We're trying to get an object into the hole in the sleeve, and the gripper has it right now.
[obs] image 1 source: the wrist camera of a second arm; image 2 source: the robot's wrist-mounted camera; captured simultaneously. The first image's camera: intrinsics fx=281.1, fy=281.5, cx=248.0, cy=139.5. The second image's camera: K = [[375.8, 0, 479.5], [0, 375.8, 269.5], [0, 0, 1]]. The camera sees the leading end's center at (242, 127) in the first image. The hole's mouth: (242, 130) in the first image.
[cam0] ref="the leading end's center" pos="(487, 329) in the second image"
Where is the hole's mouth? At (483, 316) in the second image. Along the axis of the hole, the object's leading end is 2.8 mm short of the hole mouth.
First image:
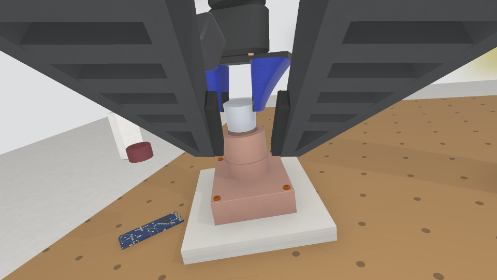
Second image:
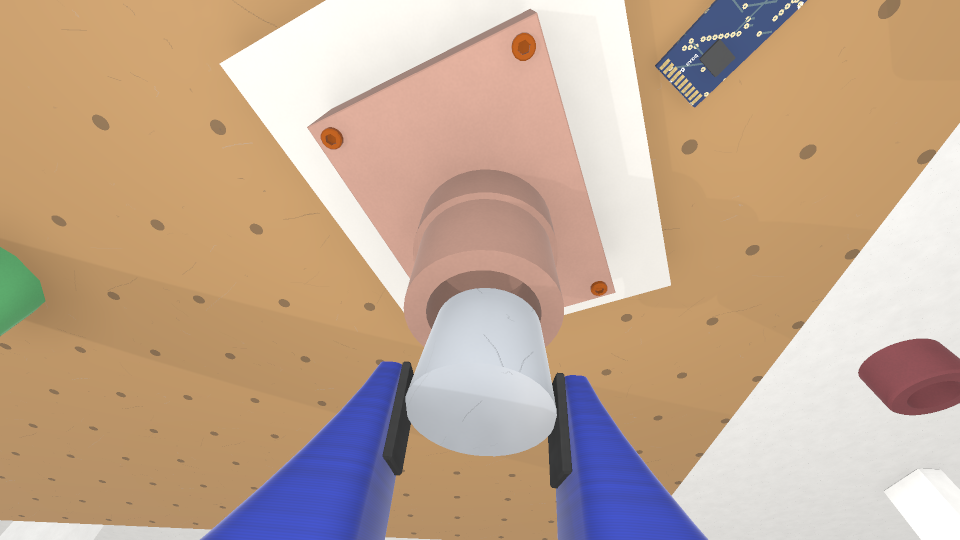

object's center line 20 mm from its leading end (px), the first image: (239, 107)
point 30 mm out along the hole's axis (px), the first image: (238, 100)
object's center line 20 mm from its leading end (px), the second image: (481, 395)
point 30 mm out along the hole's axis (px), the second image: (480, 424)
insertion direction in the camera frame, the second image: [0.03, -0.60, 0.80]
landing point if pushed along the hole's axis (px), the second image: (488, 321)
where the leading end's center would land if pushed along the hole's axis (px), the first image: (242, 130)

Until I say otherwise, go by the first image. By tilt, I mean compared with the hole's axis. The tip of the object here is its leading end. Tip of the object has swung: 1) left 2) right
1

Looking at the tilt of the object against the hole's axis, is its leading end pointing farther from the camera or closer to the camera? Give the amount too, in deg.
farther, 3 deg

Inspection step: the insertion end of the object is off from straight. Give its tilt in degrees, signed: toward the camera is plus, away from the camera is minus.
-3°

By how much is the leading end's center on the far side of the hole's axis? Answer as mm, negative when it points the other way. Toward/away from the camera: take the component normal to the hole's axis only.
2

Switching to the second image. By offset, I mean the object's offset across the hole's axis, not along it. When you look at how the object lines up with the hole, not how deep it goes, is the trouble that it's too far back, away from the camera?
Yes

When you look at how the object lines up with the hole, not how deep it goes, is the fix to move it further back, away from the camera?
No

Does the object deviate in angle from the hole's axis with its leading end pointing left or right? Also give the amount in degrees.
right, 3 deg

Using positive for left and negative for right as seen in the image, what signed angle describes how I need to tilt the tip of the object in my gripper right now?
3°
